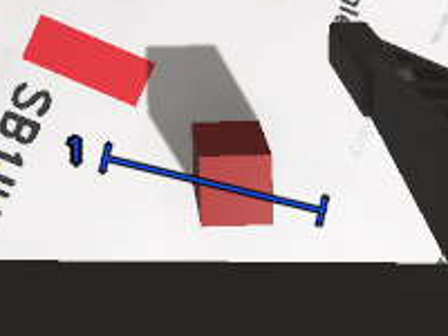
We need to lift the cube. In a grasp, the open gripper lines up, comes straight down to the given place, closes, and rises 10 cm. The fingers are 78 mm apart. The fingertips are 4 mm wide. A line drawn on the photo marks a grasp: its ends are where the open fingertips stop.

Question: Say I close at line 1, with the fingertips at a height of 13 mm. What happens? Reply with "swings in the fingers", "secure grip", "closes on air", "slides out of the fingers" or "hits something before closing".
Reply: secure grip
